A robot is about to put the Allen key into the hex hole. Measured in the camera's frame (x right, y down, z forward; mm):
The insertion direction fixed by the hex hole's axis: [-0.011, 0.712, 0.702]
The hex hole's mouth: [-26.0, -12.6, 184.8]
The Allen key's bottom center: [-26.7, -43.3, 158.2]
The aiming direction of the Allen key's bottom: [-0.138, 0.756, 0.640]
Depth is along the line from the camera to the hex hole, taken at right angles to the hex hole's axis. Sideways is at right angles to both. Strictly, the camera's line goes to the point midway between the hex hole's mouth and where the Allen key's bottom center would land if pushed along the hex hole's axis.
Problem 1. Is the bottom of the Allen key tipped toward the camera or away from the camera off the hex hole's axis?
Toward

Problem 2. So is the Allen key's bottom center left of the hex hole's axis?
Yes

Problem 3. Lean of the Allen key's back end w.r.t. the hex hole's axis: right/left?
Right
